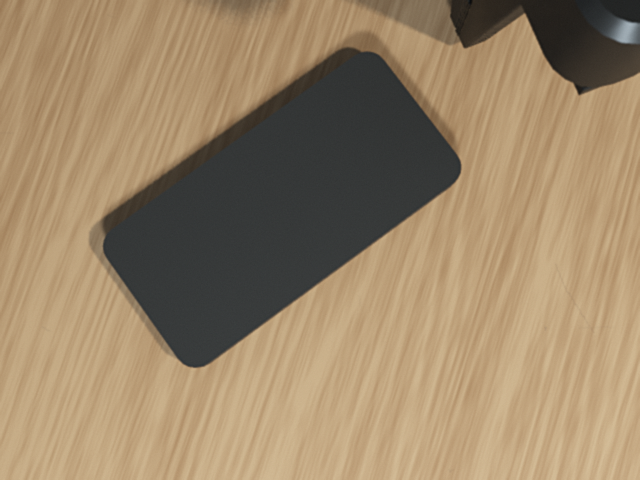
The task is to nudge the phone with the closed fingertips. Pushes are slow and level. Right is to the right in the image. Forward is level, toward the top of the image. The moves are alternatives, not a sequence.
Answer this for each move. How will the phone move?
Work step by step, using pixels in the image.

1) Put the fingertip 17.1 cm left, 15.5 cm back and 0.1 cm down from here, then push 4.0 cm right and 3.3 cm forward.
Center of mass: (283, 207)
Path: (74, 379) to (170, 302)
Looking along the push, its line passes 0.1 cm right of the center of mass.
That leaves almost no lever to turn it.
Answer: It slides along with almost no turn.

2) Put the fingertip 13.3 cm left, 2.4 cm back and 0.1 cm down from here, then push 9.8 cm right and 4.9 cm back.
Center of mass: (283, 207)
Path: (169, 81) to (391, 190)
Looking along the push, its line passes 2.8 cm left of the center of mass.
Pushing on the left turns it clockwise.
Answer: It slides, and turns clockwise by about 40° (seen from above).

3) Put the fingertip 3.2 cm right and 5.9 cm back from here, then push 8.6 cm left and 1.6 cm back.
Center of mass: (283, 207)
Path: (542, 158) to (346, 195)
The line of the push goes through the center of mass.
That leaves almost no lever to turn it.
Answer: It slides along with almost no turn.

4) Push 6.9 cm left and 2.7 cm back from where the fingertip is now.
Center of mass: (283, 207)
Path: (467, 29) to (313, 88)
Looking along the push, its line passes 4.5 cm right of the center of mass.
Pushing on the right turns it counterclockwise.
Answer: It slides, and turns counterclockwise by about 15° (seen from above).

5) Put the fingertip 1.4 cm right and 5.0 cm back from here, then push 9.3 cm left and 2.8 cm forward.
Center of mass: (283, 207)
Path: (501, 138) to (291, 77)
Looking along the push, its line passes 5.7 cm right of the center of mass.
Pushing on the right turns it counterclockwise.
Answer: It slides, and turns counterclockwise by about 30° (seen from above).

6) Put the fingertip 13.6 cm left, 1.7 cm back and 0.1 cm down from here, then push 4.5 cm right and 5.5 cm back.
Center of mass: (283, 207)
Path: (164, 68) to (264, 190)
Looking along the push, its line passes 0.1 cm right of the center of mass.
That leaves almost no lever to turn it.
Answer: It slides along with almost no turn.

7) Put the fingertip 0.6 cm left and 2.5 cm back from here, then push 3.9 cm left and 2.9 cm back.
Center of mass: (283, 207)
Path: (455, 82) to (367, 146)
The line of the push goes through the center of mass.
That leaves almost no lever to turn it.
Answer: It slides along with almost no turn.
